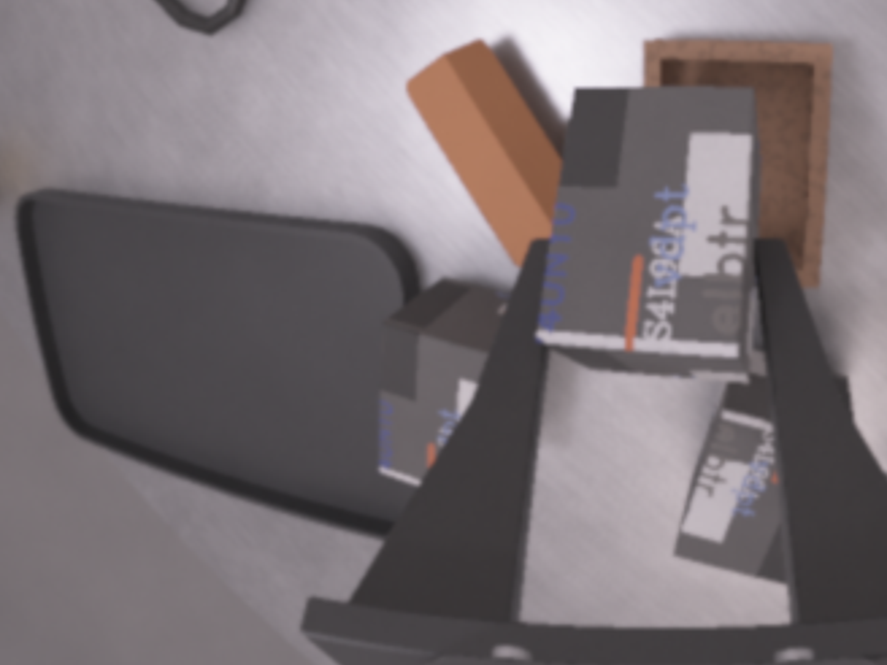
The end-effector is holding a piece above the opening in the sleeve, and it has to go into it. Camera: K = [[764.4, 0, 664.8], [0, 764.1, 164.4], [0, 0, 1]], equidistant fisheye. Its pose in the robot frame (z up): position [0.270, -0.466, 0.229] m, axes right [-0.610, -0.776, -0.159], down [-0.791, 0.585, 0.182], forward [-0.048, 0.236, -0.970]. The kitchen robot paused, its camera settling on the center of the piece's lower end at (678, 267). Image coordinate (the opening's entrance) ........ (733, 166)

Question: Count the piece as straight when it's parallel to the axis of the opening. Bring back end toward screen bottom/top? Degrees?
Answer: Toward screen bottom, 33°
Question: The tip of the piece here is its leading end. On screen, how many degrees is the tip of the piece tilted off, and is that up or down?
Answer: 33°, down
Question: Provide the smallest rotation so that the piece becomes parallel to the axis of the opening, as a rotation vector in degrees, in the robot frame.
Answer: [-19, -26, 0]
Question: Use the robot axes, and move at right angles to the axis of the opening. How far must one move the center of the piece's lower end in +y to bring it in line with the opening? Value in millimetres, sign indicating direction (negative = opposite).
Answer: -19.8
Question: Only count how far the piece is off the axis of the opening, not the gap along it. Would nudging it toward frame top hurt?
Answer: No
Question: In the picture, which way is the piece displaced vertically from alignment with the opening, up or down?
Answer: Down
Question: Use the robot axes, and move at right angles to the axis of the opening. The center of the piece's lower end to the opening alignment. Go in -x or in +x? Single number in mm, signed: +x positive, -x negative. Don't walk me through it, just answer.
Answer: 8.7
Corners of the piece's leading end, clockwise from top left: (617, 165), (759, 169), (747, 380), (593, 369)
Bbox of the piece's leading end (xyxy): [593, 165, 759, 380]
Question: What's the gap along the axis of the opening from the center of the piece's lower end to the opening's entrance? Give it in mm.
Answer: Hard to tell from nearly end-on: roughly 13 to 33 mm. A look from the side would settle it.
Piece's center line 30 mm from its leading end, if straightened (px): (656, 317)
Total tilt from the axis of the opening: 33 degrees
